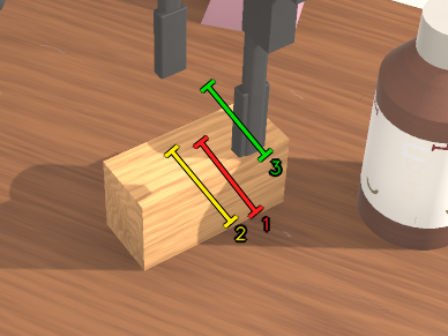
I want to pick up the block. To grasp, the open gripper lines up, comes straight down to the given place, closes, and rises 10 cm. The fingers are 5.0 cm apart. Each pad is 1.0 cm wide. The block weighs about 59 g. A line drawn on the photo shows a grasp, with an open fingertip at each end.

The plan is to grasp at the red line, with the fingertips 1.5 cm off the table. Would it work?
Yes.
